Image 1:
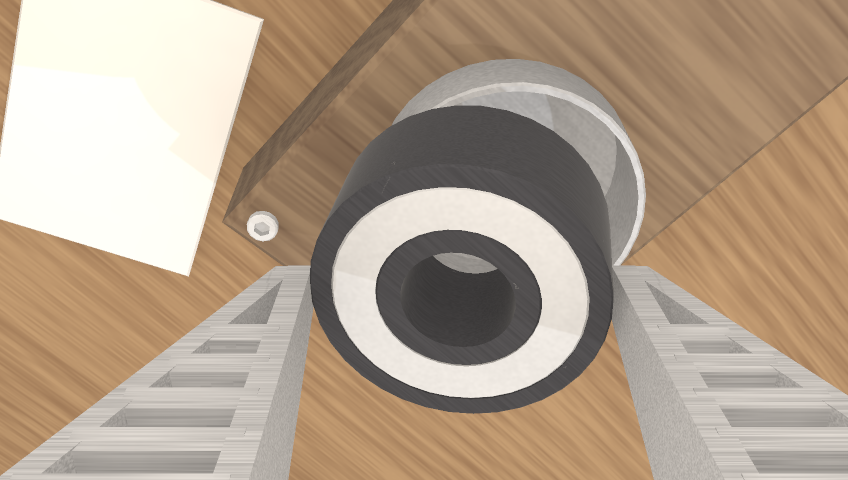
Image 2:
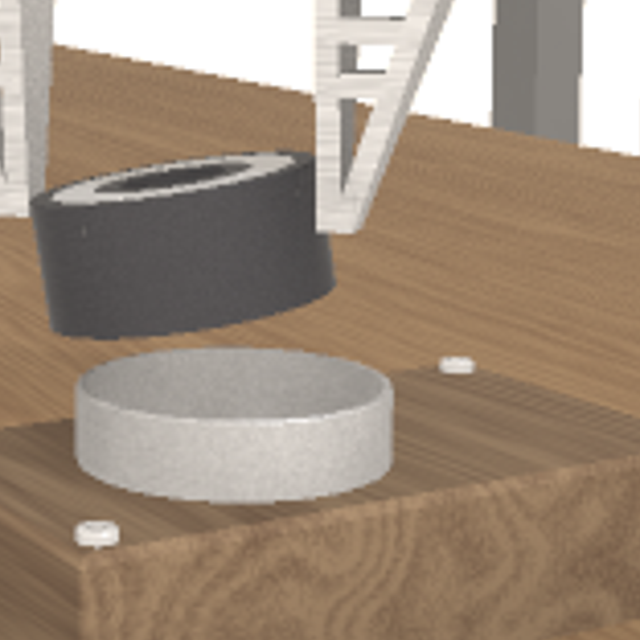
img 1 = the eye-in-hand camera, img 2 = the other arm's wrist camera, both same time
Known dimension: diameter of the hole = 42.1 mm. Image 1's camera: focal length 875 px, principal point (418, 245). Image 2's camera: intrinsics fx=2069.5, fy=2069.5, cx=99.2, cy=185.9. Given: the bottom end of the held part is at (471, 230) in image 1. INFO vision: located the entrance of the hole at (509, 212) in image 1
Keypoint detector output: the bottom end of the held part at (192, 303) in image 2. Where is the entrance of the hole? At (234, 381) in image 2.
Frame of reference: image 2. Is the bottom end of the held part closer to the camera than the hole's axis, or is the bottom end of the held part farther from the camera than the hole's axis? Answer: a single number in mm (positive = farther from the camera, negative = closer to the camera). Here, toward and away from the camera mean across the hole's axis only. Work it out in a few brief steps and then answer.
Image 2: leading end at (192, 303), hole at (234, 381)
Image 1: leading end at (471, 230), hole at (509, 212)
Let g be the gap along the axis, d the offset away from image 2's camera, and s the offset to the right in image 2
s ≈ -5.9 mm
In image 2 it looks 11.0 mm out along the axis: 0.97 g + 0.24 d = 11.0
In image 1 it looks 1.8 mm out along the axis: 0.49 g - 0.87 d - 0.05 s = 1.8
Solving: g = 10.3 mm, d = 4.1 mm
So: 4.1
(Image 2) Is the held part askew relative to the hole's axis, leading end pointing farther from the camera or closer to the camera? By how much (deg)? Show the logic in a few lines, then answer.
If it were straight, the held part would be seen about 78° from end-on
It's seen about 80° from end-on
Its rear end leans 80 - 78 = 2° farther from the camera, so its leading end points closer to the camera
So: Closer, 2°
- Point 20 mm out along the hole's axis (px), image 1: (521, 279)
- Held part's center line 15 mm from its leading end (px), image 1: (460, 287)
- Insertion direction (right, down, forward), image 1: [0.00, -0.52, 0.86]
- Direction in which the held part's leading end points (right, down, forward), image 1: [0.16, -0.53, 0.83]
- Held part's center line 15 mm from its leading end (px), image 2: (176, 201)
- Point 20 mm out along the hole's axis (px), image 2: (234, 242)
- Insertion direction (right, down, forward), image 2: [0.00, 0.99, 0.14]
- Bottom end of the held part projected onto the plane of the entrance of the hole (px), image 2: (192, 374)
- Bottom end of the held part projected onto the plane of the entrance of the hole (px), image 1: (468, 199)
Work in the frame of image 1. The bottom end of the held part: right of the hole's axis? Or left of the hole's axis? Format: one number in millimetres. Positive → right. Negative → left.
-6.4
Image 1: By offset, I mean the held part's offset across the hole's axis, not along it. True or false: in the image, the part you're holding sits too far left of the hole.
True
